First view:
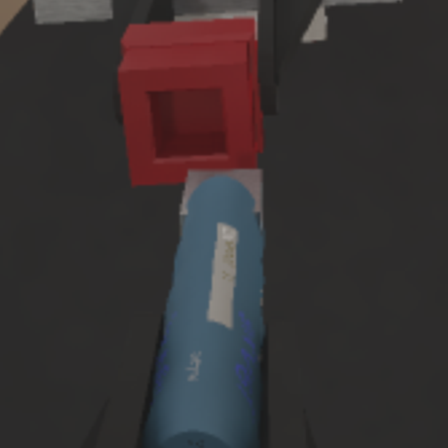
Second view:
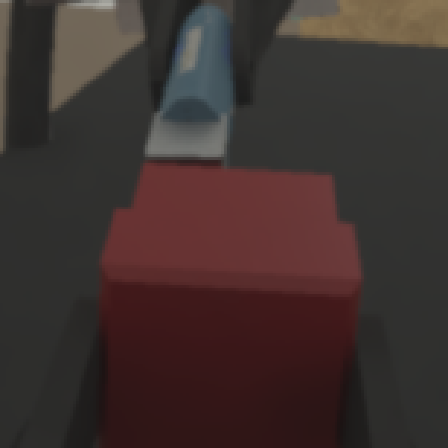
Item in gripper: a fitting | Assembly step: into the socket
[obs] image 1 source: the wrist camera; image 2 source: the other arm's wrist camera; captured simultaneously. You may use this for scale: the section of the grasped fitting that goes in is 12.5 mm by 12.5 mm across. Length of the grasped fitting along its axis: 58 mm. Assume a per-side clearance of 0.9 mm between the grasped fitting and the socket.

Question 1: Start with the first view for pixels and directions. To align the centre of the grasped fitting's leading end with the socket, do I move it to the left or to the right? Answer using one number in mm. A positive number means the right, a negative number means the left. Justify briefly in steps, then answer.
Leading end at [226, 200], socket at [187, 125]
Gap along the axis ≈ 20.8 mm
Pushed straight in, it lands at [231, 142]
Its miss has a component of 46.1 px to the right
Scale that way ≈ 5.01 px/mm
Offset = 46.1 / 5.01 = 9.2 mm
Answer: -9.2

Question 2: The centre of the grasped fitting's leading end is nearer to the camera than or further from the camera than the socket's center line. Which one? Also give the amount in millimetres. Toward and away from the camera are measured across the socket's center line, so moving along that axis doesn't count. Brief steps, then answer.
The first view: leading end at [226, 200], socket at [187, 125]
The second view: leading end at [184, 188], socket at [232, 249]
Let g be the gap along the axis, d the offset away from the first view's camera, and s the offset to the right in the first view
s ≈ 9.2 mm
In the first view it looks 11.2 mm out along the axis: 0.46 g + 0.89 d - 0.06 s = 11.2
In the second view it looks 8.8 mm out along the axis: 0.59 g - 0.78 d - 0.18 s = 8.8
Solving: g = 20.9 mm, d = 2.4 mm
Answer: 2.4 mm further

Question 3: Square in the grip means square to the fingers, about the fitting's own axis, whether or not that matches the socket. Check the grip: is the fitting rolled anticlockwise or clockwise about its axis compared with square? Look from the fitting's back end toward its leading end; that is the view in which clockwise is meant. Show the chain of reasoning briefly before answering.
Across its leading end, its midline runs from [192, 201] to [260, 199]
Square in the fingers, that would run from [192, 197] to [260, 203]
So it's rolled about 7° anticlockwise
Answer: anticlockwise
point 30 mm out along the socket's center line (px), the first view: [169, 211]
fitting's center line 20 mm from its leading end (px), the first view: [219, 274]
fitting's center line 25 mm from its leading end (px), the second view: [197, 114]
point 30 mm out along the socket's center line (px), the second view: [239, 139]
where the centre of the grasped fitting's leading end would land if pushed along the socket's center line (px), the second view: [170, 272]
